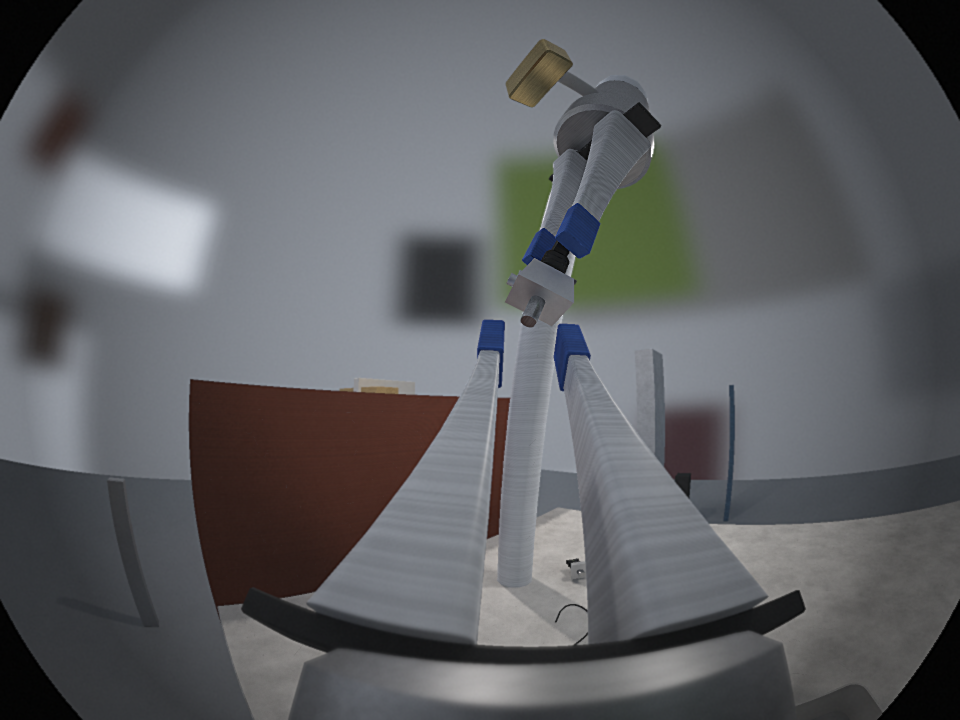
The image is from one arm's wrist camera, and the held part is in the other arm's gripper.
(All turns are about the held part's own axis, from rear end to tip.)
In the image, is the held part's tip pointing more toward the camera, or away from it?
toward

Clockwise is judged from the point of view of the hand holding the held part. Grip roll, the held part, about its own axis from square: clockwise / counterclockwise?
clockwise
